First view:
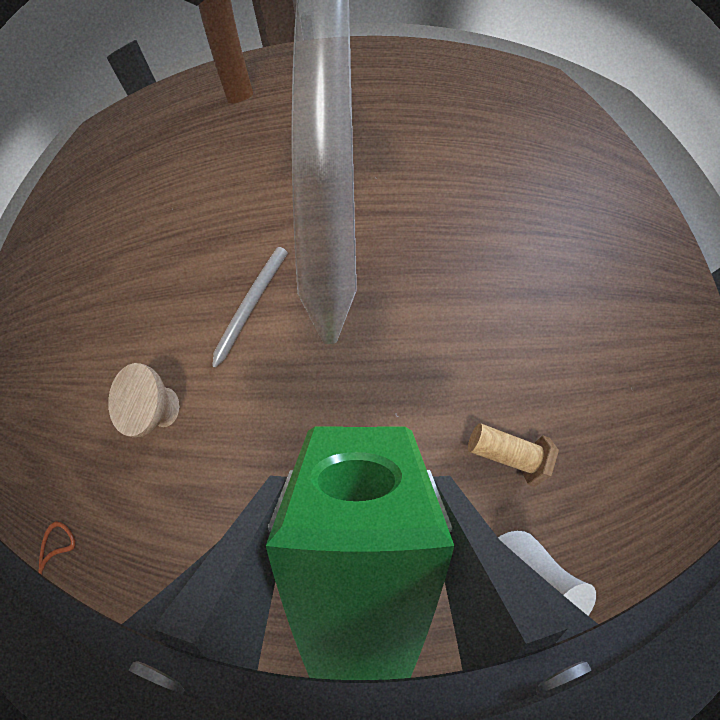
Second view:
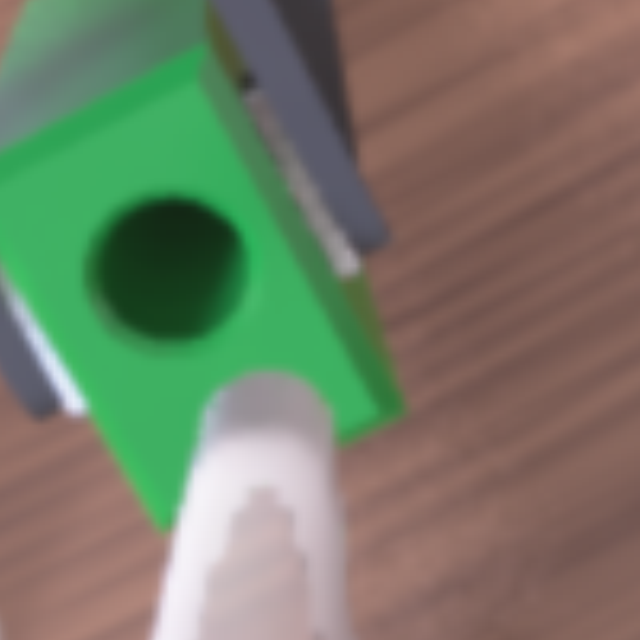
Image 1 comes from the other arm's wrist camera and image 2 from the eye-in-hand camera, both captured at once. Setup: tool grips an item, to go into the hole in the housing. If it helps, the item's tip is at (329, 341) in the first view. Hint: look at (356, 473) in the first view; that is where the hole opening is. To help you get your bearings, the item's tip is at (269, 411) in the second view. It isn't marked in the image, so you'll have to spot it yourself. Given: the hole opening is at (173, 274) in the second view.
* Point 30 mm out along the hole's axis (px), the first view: (355, 293)
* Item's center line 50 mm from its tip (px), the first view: (321, 66)
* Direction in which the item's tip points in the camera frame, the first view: [0.03, 0.93, 0.37]
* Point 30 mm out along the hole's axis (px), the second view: (173, 402)
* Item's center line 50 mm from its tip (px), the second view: (256, 615)
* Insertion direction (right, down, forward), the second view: [-0.04, -0.27, 0.96]
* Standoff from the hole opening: 21.8 mm
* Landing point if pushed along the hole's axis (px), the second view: (258, 318)
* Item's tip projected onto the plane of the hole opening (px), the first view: (333, 453)
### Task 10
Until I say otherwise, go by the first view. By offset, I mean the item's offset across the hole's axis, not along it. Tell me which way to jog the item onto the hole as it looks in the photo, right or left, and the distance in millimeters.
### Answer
Right, 4.2 millimeters
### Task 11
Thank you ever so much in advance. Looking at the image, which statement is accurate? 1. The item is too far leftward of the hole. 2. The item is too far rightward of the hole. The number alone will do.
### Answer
1
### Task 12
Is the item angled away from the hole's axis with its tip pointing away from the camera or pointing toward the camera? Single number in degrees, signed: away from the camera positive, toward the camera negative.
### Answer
+10
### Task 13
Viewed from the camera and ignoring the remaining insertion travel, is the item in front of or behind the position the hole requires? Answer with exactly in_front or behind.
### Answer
behind
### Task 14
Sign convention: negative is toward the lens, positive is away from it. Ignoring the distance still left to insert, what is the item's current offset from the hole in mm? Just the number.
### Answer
7.3
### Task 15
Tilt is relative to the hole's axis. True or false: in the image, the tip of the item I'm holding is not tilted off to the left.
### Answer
True
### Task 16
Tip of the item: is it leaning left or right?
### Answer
Right.
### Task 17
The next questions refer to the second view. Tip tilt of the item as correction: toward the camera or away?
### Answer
As correction, the tip should be tilted 10° toward the camera.
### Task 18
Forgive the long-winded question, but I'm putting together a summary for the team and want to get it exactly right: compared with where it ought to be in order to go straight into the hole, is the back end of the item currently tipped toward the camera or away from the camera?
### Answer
Toward
